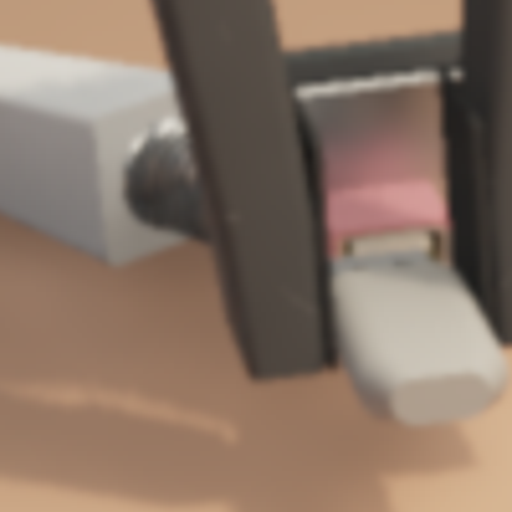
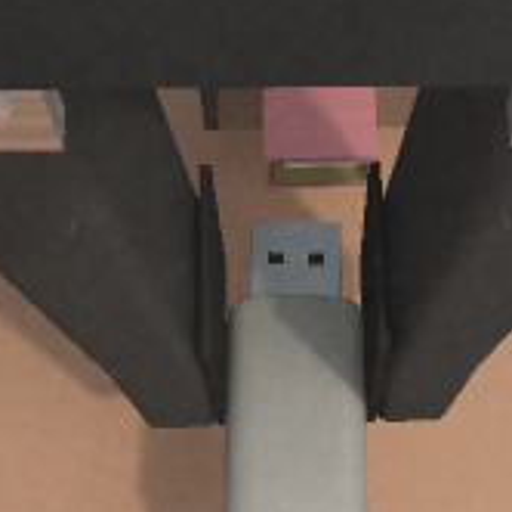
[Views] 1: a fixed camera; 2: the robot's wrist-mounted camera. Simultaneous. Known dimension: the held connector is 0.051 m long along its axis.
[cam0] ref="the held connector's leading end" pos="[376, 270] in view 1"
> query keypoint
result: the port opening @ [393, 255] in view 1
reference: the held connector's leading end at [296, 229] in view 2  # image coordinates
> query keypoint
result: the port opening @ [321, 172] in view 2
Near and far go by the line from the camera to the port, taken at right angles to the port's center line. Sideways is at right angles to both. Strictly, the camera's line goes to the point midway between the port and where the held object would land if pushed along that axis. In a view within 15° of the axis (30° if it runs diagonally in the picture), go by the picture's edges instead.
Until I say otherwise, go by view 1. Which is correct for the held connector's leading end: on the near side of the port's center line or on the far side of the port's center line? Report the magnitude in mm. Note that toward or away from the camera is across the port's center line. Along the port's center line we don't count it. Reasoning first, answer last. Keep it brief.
View 1: tip at [376, 270], port at [393, 255]
View 2: tip at [296, 229], port at [321, 172]
Let g be the gap along the axis, d the offset away from view 1's camera, and s the offset to the right in view 1
s ≈ -2.7 mm
In view 1 it looks 0.7 mm out along the axis: 0.38 g + 0.93 d + 0.01 s = 0.7
In view 2 it looks 7.3 mm out along the axis: 0.87 g + 0.46 d - 0.17 s = 7.3
Solving: g = 9.5 mm, d = -3.1 mm
Answer: Near side, 3.1 mm
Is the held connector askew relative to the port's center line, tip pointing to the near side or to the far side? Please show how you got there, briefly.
If it were straight, the held connector would be seen about 22° from end-on
It's seen about 19° from end-on
Its back end leans 22 - 19 = 3° to the near side, so its tip points to the far side
Answer: Far side
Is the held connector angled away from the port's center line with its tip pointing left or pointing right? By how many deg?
0°
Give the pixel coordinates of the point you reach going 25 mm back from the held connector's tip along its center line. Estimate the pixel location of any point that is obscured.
[407, 330]
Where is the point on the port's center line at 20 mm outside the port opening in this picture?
[422, 310]
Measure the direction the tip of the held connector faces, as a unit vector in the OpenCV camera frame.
[-0.16, -0.30, 0.94]
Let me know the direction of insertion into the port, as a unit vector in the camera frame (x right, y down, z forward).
[-0.19, -0.35, 0.92]
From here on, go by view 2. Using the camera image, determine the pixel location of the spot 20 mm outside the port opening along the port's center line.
[325, 306]
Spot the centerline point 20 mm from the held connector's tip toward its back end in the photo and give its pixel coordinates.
[295, 365]
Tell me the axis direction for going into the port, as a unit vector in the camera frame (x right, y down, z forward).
[-0.05, -0.94, 0.33]
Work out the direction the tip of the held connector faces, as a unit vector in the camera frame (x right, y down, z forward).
[-0.03, -0.92, 0.38]
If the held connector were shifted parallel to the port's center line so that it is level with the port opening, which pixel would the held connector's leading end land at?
[294, 165]
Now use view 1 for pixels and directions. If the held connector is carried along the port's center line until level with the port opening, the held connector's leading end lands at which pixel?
[363, 244]
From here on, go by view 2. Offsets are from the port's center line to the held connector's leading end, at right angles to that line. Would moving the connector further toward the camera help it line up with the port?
No
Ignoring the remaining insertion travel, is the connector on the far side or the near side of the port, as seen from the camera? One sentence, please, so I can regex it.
It is on the near side.
